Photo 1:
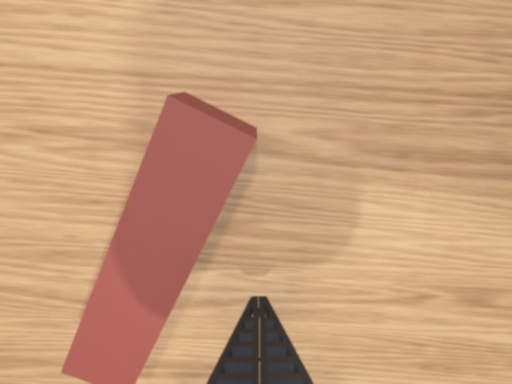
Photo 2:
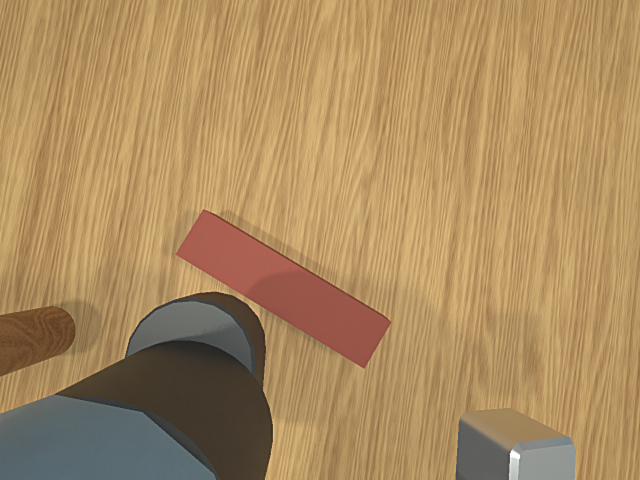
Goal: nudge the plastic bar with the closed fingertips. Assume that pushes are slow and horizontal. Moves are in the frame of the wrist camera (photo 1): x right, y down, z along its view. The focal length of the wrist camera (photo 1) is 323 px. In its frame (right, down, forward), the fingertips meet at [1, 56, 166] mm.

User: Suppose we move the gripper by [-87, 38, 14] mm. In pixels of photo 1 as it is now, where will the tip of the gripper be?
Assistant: [102, 360]

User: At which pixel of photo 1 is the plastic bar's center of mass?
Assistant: [154, 254]

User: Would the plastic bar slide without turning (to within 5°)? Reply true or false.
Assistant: false

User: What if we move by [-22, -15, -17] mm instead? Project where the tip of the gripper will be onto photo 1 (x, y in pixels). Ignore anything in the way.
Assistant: [212, 281]

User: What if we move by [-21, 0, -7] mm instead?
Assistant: [216, 304]

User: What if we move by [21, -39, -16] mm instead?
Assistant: [304, 227]

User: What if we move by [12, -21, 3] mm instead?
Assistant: [282, 259]

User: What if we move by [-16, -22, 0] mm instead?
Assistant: [228, 258]
